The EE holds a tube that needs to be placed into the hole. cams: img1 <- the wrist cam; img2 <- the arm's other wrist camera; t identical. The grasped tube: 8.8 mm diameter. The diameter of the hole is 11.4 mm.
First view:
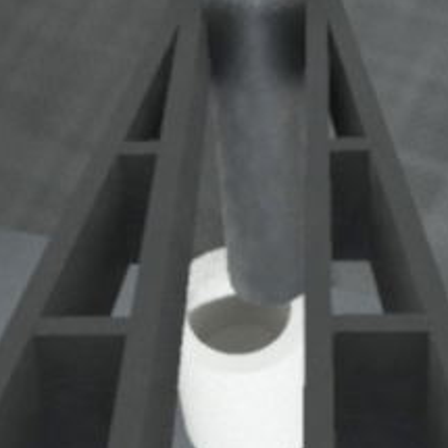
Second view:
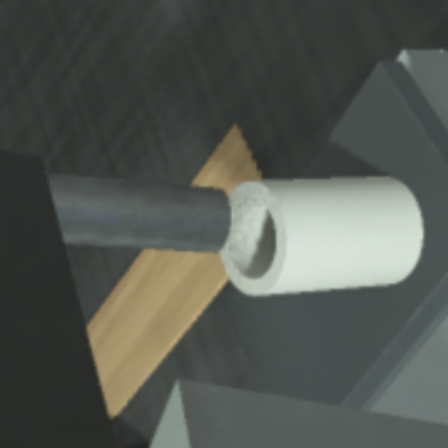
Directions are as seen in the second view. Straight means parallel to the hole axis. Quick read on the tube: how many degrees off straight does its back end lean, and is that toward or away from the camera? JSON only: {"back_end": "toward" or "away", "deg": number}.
{"back_end": "away", "deg": 8.3}
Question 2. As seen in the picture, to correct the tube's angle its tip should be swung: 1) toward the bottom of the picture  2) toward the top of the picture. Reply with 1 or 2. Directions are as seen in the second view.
2
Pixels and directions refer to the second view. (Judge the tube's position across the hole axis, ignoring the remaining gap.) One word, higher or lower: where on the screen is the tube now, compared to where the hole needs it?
higher
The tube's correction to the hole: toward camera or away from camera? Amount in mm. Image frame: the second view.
Away from camera, 2.6 mm.
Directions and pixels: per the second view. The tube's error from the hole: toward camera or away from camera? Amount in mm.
Toward camera, 2.6 mm.
